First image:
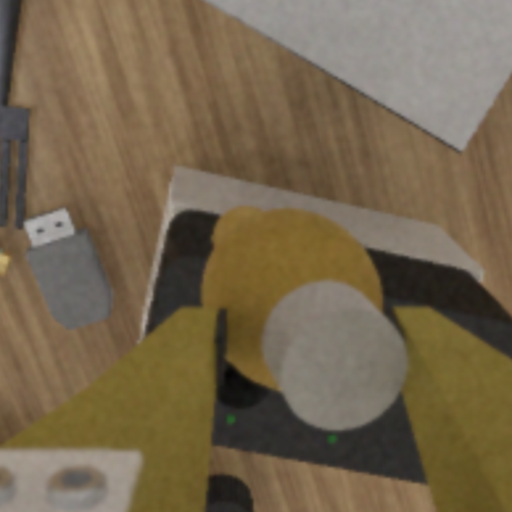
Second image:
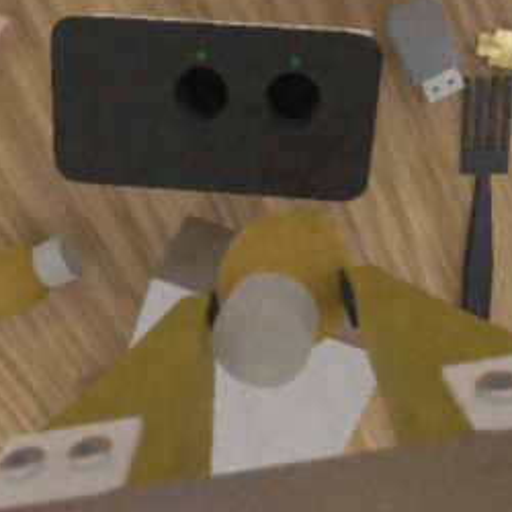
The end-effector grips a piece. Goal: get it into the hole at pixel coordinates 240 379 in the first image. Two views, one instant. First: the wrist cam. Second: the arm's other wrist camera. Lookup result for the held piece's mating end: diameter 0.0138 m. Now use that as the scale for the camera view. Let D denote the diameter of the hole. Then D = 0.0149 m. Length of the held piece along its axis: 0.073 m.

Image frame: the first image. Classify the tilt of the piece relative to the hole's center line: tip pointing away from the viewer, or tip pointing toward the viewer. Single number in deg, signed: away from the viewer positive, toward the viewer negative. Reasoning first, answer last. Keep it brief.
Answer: Tip at (243, 235)
50 mm back along its center line: (303, 314)
If it were straight, that would be at (260, 315)
The difference has a component of 6.7 px away from the viewer
At about 5.69 px/mm, that's 6.7 / 5.69 = 1.2 mm
Its back end leans asin(1.2 / 50) = 1° that way, so its tip points toward the viewer
Final answer: -1
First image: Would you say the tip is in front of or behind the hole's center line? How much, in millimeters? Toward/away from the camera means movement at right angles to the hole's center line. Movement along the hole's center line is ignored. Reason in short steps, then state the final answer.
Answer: Tip at (243, 235), hole at (240, 379)
Gap along the axis ≈ 1.8 mm
Pushed straight in, it lands at (243, 233)
Its miss has a component of 143.3 px toward the viewer
Scale that way ≈ 4.2 px/mm
Offset = 143.3 / 4.2 = 34.1 mm
Final answer: In front, 34.1 mm
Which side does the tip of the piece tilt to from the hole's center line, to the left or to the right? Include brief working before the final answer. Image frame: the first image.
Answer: Tip at (243, 235)
50 mm back along its center line: (303, 314)
If it were straight, that would be at (260, 315)
The difference has a component of 42.5 px to the right
At about 6.07 px/mm, that's 42.5 / 6.07 = 7.0 mm
Its back end leans asin(7.0 / 50) = 8° that way, so its tip points to the left
Final answer: Left
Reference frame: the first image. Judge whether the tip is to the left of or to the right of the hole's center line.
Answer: Right
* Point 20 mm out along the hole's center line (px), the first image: (245, 418)
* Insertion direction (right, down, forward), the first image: [-0.07, -0.32, 0.95]
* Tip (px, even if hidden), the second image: (309, 227)
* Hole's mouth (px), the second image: (292, 101)
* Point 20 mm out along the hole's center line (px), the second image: (292, 110)
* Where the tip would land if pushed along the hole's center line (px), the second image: (309, 225)
